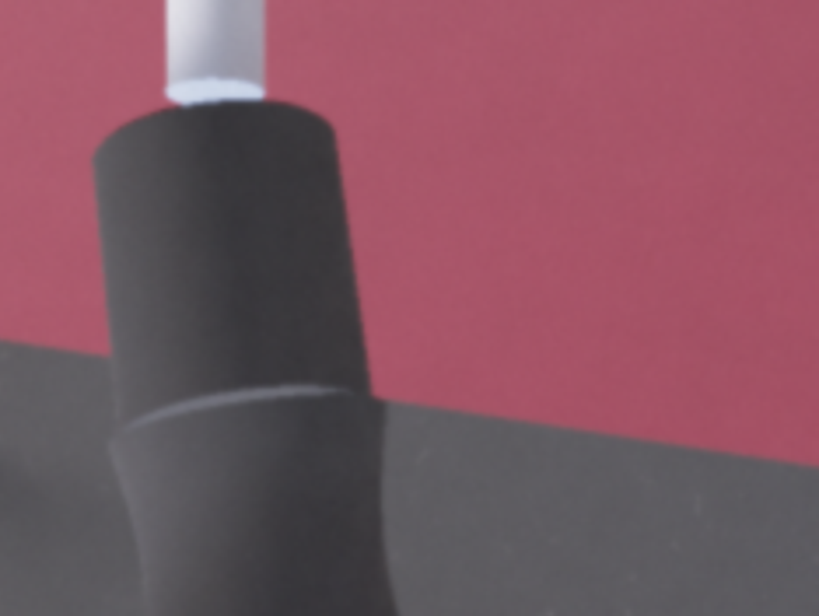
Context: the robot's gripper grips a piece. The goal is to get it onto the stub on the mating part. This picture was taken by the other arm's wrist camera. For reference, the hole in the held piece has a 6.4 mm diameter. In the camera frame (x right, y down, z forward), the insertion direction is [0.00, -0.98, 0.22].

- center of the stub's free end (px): (215, 93)
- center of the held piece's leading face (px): (214, 147)
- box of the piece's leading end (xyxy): [92, 95, 335, 194]
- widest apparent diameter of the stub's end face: 96 px
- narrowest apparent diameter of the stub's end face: 27 px
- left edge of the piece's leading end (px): (91, 159)
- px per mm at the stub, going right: 15.9
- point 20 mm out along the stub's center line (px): (211, 409)
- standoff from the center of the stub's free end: 4 mm
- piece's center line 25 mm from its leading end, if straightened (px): (209, 551)
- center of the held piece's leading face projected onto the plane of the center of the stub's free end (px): (214, 93)
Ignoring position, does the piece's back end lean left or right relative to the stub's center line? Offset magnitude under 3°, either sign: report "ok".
right
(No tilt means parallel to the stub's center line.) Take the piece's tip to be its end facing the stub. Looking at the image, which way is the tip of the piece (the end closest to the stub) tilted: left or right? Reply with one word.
left
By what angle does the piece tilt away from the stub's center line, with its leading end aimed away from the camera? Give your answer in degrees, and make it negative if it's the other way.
8
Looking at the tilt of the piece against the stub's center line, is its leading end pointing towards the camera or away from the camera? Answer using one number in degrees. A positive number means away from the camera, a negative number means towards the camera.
8
